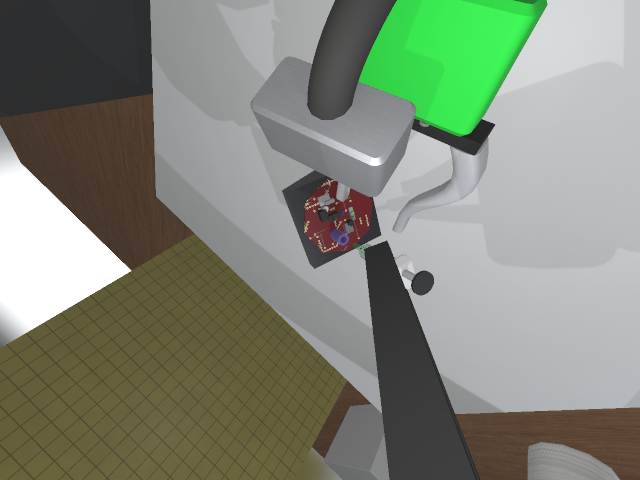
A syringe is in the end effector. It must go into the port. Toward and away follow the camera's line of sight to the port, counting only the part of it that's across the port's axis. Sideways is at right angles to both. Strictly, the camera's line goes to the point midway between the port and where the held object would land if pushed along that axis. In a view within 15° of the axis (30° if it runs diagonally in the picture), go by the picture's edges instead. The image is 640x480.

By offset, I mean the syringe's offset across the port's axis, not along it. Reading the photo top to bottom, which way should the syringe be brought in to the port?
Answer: Toward the bottom
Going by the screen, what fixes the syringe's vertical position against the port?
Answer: Bring it lower
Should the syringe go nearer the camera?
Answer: Yes
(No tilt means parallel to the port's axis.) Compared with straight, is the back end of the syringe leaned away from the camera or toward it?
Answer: Toward the camera
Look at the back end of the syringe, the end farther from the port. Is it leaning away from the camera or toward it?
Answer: Toward it
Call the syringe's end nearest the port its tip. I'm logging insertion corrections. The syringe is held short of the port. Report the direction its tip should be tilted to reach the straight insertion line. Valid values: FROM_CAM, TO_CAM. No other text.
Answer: TO_CAM
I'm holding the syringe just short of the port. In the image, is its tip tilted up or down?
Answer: Down
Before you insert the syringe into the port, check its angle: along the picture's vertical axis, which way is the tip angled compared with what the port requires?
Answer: Down
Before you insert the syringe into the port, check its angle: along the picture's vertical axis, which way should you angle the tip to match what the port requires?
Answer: Up
